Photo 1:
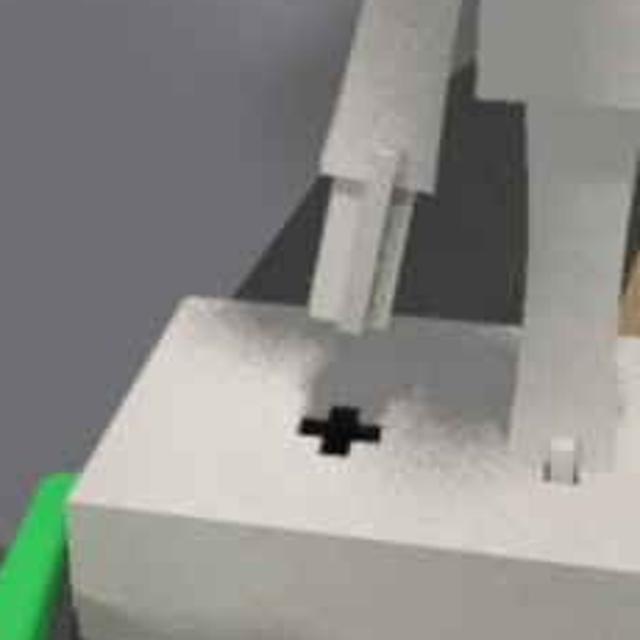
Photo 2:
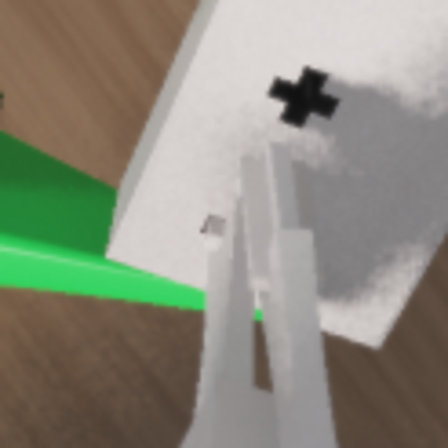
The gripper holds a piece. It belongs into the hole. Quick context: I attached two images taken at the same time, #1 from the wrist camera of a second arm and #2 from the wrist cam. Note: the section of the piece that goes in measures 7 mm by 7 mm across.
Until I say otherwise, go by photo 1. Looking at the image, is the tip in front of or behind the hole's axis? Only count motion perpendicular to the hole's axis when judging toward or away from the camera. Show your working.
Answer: Photo 1: tip at [346, 319], hole at [339, 430]
Photo 2: tip at [273, 164], hole at [303, 97]
Let g be the gap along the axis, d the offset away from photo 1's camera, and s the offset to the right in photo 1
s ≈ 0.5 mm
In photo 1 it looks 9.4 mm out along the axis: 0.82 g + 0.58 d = 9.4
In photo 2 it looks -3.0 mm across the axis (right is positive): 0.98 d - 0.22 s = -3.0
Solving: g = 13.5 mm, d = -2.9 mm
Final answer: In front
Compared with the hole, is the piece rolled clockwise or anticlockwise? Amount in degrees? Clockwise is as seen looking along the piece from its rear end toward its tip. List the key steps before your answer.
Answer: Across its tip, its midline runs from [308, 312] to [384, 325]
Matched to the hole, that would run from [308, 309] to [384, 328]
So it's rolled about 12° anticlockwise
Final answer: 12 deg anticlockwise
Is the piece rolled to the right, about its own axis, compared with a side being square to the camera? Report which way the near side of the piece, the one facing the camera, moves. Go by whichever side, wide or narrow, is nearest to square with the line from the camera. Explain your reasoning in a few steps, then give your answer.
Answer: Across its tip, its midline runs from [308, 312] to [384, 325]
Square to the camera, that would run from [308, 310] to [385, 327]
So it's rolled about 8° to the right
Final answer: Yes
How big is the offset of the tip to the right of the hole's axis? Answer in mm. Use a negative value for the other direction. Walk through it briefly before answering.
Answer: Tip at [346, 319], hole at [339, 430]
Gap along the axis ≈ 13.6 mm
Pushed straight in, it lands at [345, 449]
Its miss has a component of 5.8 px to the right
Scale that way ≈ 10.67 px/mm
Offset = 5.8 / 10.67 = 0.5 mm
Final answer: 0.5
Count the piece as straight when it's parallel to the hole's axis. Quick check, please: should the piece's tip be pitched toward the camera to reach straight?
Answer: No
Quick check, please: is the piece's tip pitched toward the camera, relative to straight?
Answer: Yes
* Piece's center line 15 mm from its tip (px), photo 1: [379, 157]
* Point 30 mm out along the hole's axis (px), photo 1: [341, 135]
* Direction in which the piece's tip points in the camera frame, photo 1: [-0.19, 0.97, 0.13]
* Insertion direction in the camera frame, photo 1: [0.00, 0.96, 0.29]
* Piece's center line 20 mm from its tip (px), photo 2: [291, 318]
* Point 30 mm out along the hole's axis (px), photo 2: [299, 263]
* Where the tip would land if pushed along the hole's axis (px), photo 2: [276, 96]
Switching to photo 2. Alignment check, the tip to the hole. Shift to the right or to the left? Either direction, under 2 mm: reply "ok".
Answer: Right
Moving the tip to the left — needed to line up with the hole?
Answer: No
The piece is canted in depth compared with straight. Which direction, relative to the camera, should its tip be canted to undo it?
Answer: Away from the camera
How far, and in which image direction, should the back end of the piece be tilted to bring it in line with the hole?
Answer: 7° to the left
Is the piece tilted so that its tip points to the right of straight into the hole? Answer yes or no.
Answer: no
